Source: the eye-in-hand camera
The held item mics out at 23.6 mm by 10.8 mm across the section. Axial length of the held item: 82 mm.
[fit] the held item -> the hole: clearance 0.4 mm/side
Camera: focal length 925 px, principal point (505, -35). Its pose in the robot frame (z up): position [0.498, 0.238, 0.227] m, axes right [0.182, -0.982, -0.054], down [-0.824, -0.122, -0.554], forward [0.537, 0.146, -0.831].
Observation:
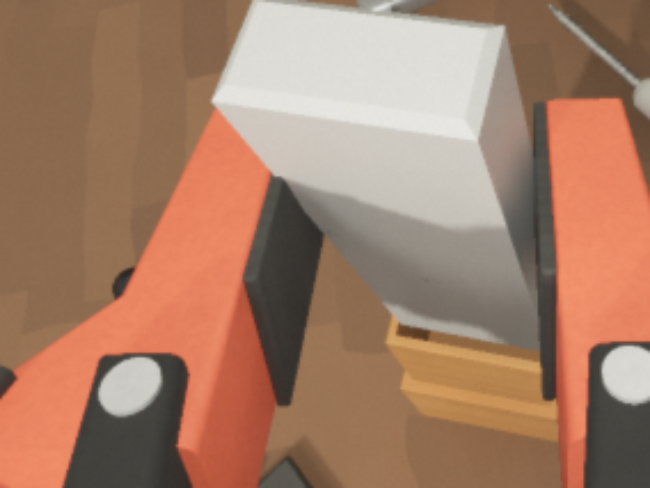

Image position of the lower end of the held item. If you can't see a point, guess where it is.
(482, 304)

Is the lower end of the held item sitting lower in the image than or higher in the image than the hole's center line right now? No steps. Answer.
Lower

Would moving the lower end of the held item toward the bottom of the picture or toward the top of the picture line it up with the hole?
Up

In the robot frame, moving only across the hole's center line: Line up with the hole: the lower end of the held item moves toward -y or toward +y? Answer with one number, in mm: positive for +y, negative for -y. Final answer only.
2.3

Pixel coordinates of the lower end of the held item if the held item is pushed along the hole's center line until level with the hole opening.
(486, 319)

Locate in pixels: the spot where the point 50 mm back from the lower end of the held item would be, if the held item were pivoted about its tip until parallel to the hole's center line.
(448, 193)

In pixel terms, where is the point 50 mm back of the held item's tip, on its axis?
(423, 190)

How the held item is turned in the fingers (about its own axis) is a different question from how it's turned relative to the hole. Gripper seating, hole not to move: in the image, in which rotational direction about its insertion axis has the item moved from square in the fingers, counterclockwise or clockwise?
Clockwise

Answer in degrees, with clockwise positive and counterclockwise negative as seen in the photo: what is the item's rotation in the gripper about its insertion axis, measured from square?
+13°

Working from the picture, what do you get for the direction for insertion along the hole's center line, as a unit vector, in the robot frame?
[0.00, 0.00, -1.00]

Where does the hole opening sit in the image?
(474, 312)

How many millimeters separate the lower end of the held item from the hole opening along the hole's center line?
Hard to tell from nearly end-on: about 2 to 19 mm. A look from the side would settle it.

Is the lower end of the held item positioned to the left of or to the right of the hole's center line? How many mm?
Right, 2.1 mm

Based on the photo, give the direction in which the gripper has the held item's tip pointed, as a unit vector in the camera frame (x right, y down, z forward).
[0.11, 0.56, 0.82]

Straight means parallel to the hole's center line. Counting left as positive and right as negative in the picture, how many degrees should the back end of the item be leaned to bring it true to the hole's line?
-3°

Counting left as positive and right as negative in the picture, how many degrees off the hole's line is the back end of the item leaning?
3°

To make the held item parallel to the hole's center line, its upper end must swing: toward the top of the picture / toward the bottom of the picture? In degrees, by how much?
Down, 1°

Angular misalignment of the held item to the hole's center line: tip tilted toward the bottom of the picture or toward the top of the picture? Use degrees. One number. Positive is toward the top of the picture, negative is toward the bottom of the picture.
-1

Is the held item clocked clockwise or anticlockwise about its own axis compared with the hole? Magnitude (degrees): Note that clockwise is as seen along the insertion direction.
Clockwise, 1°

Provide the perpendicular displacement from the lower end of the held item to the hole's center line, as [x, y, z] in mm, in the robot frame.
[0.6, 2.3, 0.0]
